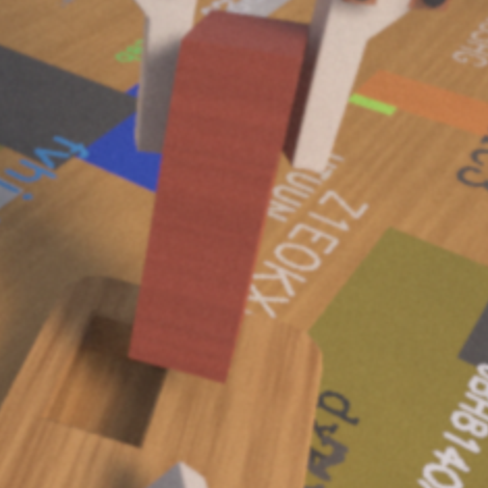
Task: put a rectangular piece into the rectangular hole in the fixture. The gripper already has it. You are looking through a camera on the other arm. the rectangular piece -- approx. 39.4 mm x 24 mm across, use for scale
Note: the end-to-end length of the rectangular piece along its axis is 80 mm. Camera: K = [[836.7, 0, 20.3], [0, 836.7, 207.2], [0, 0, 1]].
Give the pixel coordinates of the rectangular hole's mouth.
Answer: x=114, y=373

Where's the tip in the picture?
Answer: x=190, y=331

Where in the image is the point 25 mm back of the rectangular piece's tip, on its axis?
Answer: x=207, y=247

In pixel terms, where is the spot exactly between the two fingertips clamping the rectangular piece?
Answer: x=227, y=152

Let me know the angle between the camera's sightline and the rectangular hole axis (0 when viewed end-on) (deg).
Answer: 41

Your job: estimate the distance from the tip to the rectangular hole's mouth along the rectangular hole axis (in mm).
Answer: 11

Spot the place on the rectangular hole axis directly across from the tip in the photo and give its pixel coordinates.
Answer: x=117, y=344

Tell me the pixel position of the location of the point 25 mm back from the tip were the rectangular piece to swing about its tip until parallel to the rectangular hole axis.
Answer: x=202, y=259

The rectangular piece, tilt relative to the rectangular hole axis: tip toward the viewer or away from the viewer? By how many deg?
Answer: 14° toward

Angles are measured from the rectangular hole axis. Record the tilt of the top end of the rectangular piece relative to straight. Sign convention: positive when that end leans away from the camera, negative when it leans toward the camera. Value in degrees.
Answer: 14°

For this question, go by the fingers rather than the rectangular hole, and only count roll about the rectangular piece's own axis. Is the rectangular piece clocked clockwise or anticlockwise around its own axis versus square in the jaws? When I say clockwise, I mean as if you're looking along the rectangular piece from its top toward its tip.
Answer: Clockwise

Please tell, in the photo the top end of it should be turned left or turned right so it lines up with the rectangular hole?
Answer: left

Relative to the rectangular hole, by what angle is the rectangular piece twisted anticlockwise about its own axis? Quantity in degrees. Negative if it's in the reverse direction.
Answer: 0

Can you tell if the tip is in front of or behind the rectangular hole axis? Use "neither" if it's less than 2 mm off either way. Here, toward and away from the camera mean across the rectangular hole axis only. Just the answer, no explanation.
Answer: Behind

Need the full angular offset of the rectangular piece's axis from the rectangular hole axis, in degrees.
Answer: 14
